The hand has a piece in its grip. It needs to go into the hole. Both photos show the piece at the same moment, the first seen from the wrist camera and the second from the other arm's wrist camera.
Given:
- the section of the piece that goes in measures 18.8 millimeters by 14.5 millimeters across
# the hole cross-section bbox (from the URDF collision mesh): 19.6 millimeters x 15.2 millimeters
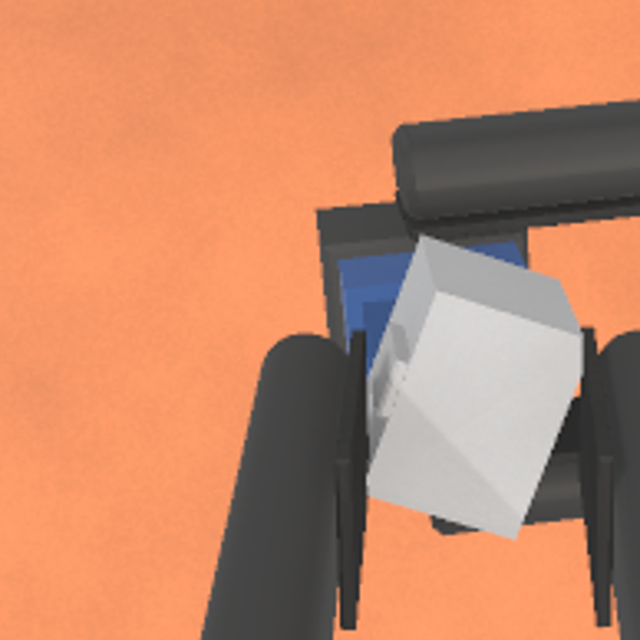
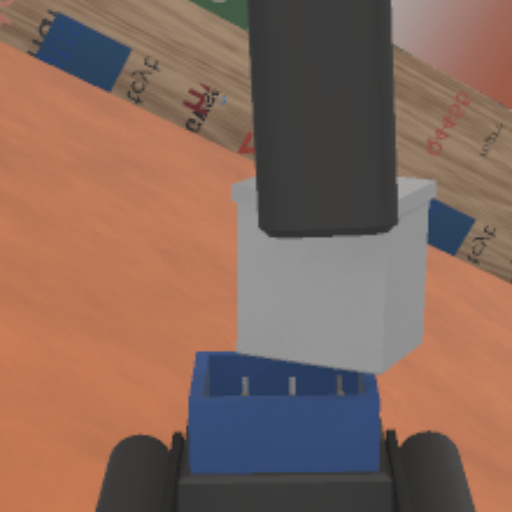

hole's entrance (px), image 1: (444, 384)
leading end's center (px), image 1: (457, 342)
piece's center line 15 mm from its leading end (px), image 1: (471, 395)
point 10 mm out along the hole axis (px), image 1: (455, 422)
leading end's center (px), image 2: (331, 349)
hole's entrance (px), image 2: (284, 374)
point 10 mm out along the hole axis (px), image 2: (283, 297)
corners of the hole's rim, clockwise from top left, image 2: (208, 355), (358, 353), (365, 394), (202, 396)
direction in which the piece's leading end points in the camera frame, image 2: [-0.03, 0.96, 0.29]
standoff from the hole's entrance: 3.7 mm
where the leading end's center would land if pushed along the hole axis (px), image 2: (331, 377)
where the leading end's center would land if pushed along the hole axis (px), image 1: (453, 329)

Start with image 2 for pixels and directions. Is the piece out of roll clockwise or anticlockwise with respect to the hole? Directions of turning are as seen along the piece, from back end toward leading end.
clockwise

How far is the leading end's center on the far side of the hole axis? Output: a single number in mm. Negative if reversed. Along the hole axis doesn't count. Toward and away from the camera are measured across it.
-1.2

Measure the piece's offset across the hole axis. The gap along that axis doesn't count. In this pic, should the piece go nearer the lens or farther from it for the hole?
Farther

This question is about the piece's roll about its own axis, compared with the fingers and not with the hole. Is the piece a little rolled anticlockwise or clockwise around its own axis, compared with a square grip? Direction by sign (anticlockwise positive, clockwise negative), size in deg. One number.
-21

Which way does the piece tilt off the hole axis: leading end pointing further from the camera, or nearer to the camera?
nearer

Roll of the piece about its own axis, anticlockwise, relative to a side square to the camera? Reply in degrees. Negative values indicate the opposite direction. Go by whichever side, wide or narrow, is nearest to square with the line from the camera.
-22

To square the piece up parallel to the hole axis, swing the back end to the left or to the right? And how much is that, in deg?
left, 2°
